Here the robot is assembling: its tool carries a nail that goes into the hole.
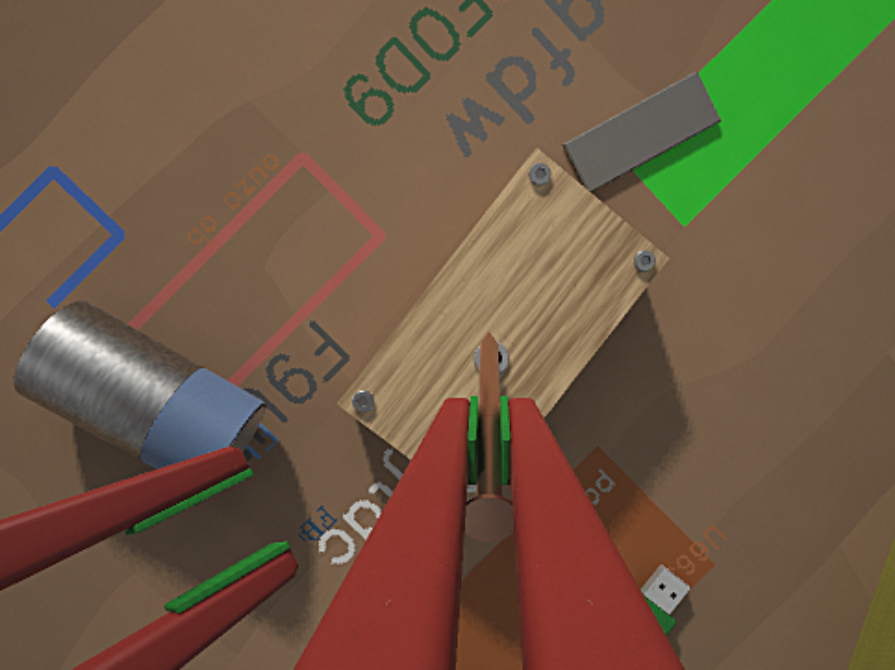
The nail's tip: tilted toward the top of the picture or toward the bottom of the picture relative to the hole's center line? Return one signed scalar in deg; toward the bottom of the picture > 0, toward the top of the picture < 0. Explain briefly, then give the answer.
Tip at [489, 333]
50 mm back along its center line: [489, 435]
If it were straight, that would be at [508, 336]
The difference has a component of 101.3 px toward the bottom of the picture
At about 4.52 px/mm, that's 101.3 / 4.52 = 22.4 mm
Its tail end leans asin(22.4 / 50) = 27° that way, so its tip points toward the top of the picture
=> -27
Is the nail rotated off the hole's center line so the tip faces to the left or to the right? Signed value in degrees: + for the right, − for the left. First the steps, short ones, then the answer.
Tip at [489, 333]
50 mm back along its center line: [489, 435]
If it were straight, that would be at [508, 336]
The difference has a component of 16.4 px to the left
At about 4.52 px/mm, that's 16.4 / 4.52 = 3.6 mm
Its tail end leans asin(3.6 / 50) = 4° that way, so its tip points to the right
=> +4
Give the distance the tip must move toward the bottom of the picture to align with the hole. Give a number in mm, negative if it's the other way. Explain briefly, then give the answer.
Tip at [489, 333], hole at [491, 358]
Gap along the axis ≈ 4.2 mm
Pushed straight in, it lands at [488, 333]
Its miss has a component of 25.3 px toward the top of the picture
Scale that way ≈ 3.44 px/mm
Offset = 25.3 / 3.44 = 7.4 mm
=> +7.4
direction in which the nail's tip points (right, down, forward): [0.00, -0.52, 0.85]
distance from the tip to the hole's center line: 7.4 mm
